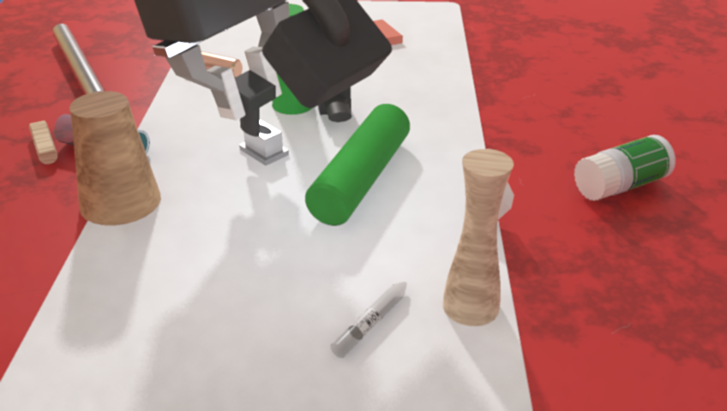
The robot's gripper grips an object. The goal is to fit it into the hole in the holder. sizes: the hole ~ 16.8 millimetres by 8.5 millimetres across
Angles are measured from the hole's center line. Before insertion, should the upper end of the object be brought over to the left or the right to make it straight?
left

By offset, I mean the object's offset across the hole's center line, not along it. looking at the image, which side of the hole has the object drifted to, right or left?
left

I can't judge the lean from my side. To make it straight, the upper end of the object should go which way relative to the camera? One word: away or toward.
away

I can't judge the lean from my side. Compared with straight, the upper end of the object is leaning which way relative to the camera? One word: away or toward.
toward

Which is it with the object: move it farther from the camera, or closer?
Move it farther from the camera, 3.5 mm.

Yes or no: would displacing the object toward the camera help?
No
